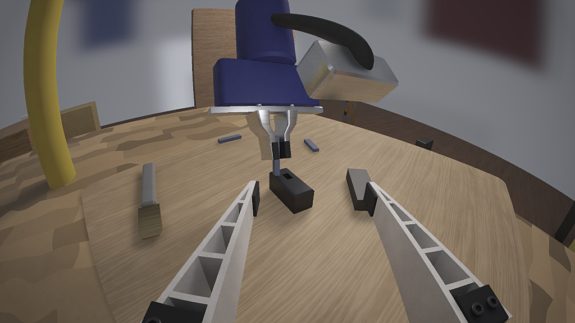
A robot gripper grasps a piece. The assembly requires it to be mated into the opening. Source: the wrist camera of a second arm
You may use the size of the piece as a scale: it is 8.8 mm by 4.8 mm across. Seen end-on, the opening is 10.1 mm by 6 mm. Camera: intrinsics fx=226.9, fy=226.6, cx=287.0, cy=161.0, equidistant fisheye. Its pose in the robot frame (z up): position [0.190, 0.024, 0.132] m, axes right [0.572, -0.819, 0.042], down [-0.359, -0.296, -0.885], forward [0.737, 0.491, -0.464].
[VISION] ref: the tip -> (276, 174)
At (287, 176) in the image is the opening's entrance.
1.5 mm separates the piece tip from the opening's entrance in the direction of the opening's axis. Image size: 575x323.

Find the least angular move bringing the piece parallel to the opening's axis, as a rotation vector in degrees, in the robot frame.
[12, -12, 0]

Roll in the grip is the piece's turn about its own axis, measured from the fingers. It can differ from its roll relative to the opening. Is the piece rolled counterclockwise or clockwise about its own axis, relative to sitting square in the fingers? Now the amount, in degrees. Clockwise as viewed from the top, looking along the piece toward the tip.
Hard to tell from this view: probably between 25° clockwise and 23° counterclockwise. I'd look again from closer, or from another side.

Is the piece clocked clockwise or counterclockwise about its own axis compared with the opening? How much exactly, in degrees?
Unclear from this view: somewhere between 52° clockwise and 4° clockwise. I'd look again from closer, or from another side.

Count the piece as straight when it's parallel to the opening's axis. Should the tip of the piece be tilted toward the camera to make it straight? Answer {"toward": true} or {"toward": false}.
{"toward": false}

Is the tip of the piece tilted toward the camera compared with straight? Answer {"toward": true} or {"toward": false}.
{"toward": true}

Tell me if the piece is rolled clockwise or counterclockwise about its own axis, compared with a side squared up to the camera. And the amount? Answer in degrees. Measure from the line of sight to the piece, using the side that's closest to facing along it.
Hard to tell from this view: probably between 18° clockwise and 30° counterclockwise. A closer look or another angle would help.

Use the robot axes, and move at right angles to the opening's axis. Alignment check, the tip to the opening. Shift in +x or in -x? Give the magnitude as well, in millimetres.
+x, 6 mm

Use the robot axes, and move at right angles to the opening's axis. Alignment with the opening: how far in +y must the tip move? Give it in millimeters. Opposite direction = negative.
-8

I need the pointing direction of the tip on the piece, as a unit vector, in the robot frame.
[-0.20, -0.20, -0.96]

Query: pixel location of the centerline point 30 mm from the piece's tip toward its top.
(275, 143)

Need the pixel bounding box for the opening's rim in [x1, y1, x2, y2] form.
[282, 173, 293, 179]

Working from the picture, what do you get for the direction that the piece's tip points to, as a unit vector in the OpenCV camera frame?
[0.01, 0.98, 0.19]

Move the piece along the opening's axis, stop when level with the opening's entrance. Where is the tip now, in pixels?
(276, 175)

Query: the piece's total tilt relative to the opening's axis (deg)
17°
